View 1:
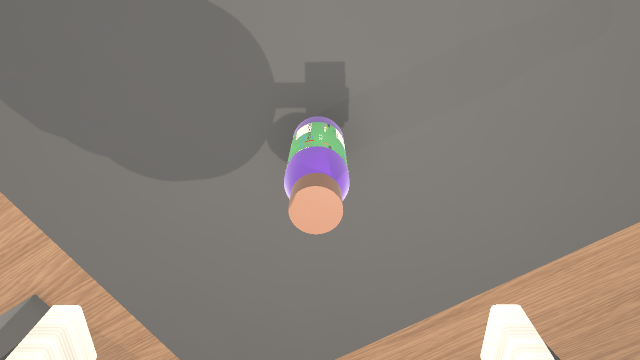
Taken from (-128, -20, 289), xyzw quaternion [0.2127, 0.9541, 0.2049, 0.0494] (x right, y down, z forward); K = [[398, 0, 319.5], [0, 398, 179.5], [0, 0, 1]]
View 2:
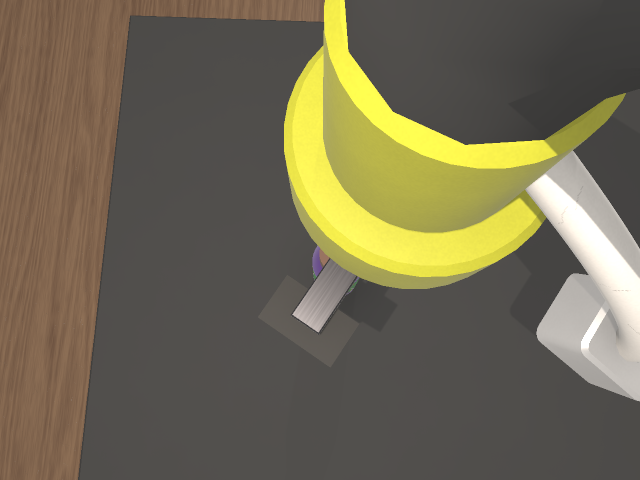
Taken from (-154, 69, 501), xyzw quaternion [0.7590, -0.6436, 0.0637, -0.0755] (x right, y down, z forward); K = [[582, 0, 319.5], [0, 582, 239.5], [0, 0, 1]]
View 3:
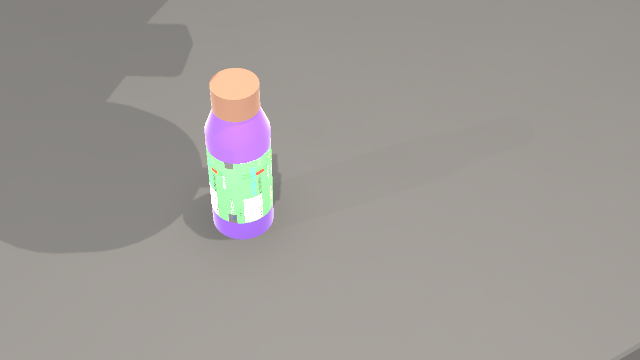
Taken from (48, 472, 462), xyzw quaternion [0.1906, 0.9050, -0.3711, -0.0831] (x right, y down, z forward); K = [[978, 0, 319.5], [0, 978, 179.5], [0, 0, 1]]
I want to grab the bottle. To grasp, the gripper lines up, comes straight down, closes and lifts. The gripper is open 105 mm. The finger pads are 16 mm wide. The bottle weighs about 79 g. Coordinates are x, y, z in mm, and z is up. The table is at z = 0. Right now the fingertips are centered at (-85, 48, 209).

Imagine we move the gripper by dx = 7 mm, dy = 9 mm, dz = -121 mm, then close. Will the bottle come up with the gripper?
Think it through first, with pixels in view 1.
Open fingertips: (207, 181) and (396, 180)
Their height above the table: 88 mm
Way in: clear.
The fingers overlap it by 23 mm from their tips.
Width at the pads: 31 mm
Once gripped, the pads press on it about 10° from head-on.
Weight: about 79 g
Center of mass: (317, 165), 7 mm horizontally from the middle of where it's gripped
The pads can hold that.
Answer: Yes.

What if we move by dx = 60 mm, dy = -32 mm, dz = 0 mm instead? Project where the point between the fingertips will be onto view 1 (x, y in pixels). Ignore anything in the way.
(29, 319)

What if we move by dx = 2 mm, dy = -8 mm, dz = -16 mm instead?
(273, 272)
